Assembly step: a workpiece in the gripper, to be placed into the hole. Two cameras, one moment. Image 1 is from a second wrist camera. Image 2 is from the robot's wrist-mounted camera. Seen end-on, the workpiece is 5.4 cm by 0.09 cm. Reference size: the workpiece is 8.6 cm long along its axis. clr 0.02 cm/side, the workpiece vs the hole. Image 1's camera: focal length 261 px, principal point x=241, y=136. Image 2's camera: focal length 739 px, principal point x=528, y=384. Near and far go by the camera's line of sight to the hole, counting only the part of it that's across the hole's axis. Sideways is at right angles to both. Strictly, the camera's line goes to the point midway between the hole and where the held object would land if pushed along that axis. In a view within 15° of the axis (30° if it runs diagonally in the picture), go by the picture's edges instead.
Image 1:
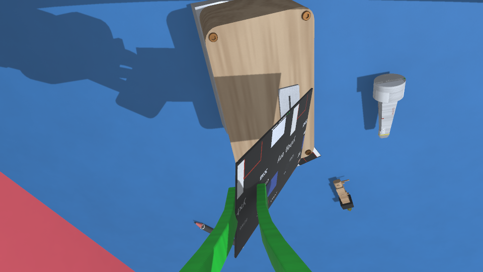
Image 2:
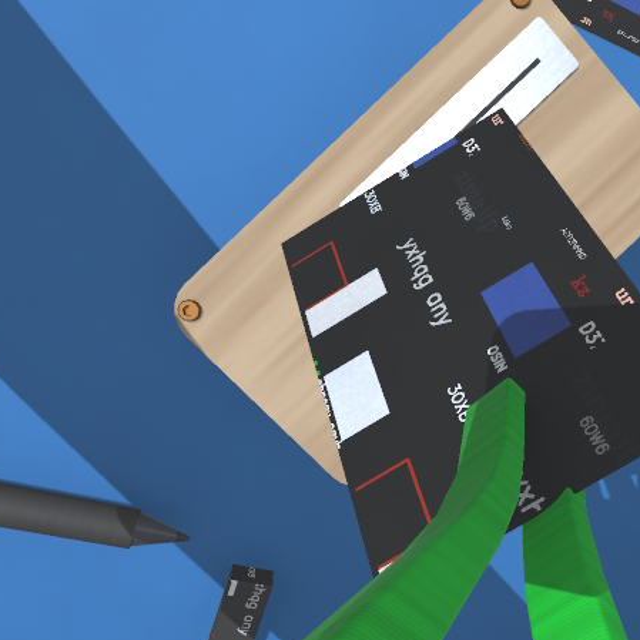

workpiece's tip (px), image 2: x=391, y=177
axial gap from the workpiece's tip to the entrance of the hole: 3.18 cm
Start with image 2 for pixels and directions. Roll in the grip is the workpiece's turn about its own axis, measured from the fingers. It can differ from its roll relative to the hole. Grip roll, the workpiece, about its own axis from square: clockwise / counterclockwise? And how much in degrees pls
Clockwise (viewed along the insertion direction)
clockwise, 14 degrees
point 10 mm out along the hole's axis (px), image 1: x=295, y=133
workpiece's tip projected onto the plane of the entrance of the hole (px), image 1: x=289, y=103
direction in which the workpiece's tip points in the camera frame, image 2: [-0.37, -0.70, 0.62]
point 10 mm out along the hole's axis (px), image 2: x=460, y=127
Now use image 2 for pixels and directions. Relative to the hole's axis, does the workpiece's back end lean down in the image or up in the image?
down
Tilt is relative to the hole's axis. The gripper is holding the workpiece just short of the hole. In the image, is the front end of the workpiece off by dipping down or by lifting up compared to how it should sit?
up
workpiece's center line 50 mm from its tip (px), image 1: x=273, y=169
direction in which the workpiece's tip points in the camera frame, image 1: [0.51, -0.44, 0.74]
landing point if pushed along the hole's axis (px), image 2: x=401, y=193
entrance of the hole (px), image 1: x=291, y=125
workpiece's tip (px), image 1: x=305, y=127
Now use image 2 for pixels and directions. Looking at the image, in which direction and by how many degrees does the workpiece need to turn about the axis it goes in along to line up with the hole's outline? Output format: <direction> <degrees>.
counterclockwise 10
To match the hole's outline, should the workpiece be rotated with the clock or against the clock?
against
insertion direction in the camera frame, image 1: [-0.18, -0.58, 0.79]
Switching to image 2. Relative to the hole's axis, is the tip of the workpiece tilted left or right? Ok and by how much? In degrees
left, 17 degrees
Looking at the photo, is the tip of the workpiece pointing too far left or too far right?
It's pointing too far left.
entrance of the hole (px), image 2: x=459, y=134
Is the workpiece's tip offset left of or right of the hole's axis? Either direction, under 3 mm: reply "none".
left
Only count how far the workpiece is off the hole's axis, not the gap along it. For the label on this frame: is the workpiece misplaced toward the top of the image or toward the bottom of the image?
Bottom
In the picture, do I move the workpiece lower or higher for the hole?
Move it higher in the picture.
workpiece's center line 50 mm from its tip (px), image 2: x=467, y=334
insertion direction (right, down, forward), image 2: [-0.11, -0.15, 0.98]
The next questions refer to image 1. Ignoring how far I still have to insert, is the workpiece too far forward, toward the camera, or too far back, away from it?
It's too far forward.
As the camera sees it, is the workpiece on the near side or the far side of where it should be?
the near side
